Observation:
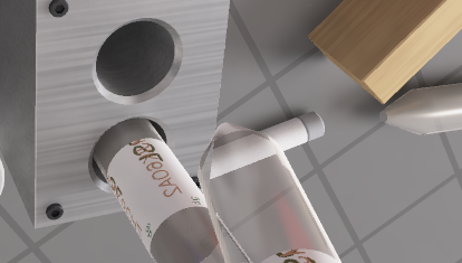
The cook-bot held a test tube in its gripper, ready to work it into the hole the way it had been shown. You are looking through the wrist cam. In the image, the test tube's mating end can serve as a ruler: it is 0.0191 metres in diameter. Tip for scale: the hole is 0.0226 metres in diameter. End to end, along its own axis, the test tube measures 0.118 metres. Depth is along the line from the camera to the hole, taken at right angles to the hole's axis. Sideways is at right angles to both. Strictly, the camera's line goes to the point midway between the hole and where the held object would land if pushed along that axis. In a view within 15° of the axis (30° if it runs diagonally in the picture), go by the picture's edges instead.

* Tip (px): (226, 131)
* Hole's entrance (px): (138, 62)
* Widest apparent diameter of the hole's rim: 86 px
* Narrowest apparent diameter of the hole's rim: 68 px
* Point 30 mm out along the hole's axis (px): (187, 123)
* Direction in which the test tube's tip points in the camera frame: [-0.03, -0.33, 0.94]

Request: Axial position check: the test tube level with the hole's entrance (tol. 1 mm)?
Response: No
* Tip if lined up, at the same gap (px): (194, 132)
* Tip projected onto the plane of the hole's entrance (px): (166, 62)

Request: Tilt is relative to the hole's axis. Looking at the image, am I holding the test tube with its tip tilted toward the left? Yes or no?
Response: No

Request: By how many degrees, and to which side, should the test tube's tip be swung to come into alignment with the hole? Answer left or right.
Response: 9 degrees, left

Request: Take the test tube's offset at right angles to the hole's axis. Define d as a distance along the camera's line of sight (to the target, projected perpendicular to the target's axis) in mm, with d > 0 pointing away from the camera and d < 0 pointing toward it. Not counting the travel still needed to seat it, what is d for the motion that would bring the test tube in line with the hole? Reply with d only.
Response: -6.1

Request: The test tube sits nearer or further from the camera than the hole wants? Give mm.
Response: Further, 6.1 mm.

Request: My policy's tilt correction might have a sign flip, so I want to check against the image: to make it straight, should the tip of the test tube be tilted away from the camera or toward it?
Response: The tip should be tilted toward the camera.
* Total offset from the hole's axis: 8.5 mm
